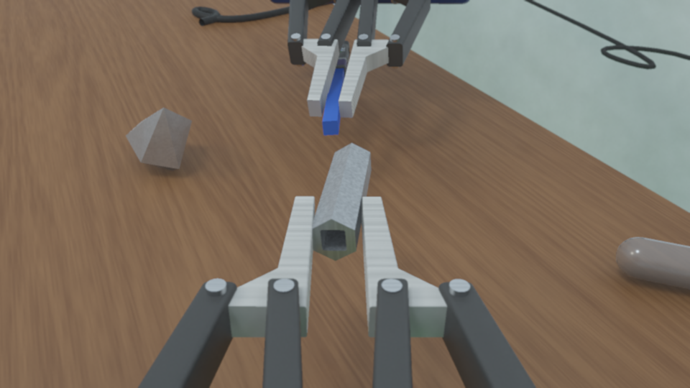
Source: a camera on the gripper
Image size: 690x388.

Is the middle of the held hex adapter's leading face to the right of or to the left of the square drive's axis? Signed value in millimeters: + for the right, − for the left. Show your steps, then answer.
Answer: Leading end at (353, 161), square drive at (330, 128)
Gap along the axis ≈ 47.9 mm
Pushed straight on, it lands at (356, 107)
Its miss has a component of 23.5 px to the right
Scale that way ≈ 2.43 px/mm
Offset = 23.5 / 2.43 = 9.7 mm
Answer: 9.7

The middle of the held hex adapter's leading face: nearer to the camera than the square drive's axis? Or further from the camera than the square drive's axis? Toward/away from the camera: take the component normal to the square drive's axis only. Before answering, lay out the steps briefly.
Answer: Leading end at (353, 161), square drive at (330, 128)
Gap along the axis ≈ 47.9 mm
Pushed straight on, it lands at (356, 107)
Its miss has a component of 22.6 px nearer to the camera
Scale that way ≈ 2.26 px/mm
Offset = 22.6 / 2.26 = 10.0 mm
Answer: Nearer

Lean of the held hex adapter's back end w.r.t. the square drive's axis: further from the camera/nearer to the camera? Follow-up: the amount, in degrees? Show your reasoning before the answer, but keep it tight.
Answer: If it were straight, the held hex adapter would be seen about 27° from end-on
It's seen about 28° from end-on
Its back end leans 28 - 27 = 1° further from the camera, so its leading end points nearer to the camera
Answer: Further, 1°

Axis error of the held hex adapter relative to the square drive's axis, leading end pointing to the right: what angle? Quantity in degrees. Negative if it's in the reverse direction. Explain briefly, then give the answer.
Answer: Leading end at (353, 161)
30 mm back along its center line: (341, 207)
If it were straight, that would be at (350, 207)
The difference has a component of 9.0 px to the left
At about 3.42 px/mm, that's 9.0 / 3.42 = 2.6 mm
Its back end leans asin(2.6 / 30) = 5° that way, so its leading end points to the right
Answer: 5
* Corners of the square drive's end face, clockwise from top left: (322, 121), (337, 120), (338, 134), (323, 135)
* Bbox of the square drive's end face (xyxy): [322, 120, 338, 135]
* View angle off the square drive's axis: 24°
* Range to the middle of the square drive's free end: 24.4 cm
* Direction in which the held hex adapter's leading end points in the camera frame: [0.13, -0.51, 0.85]
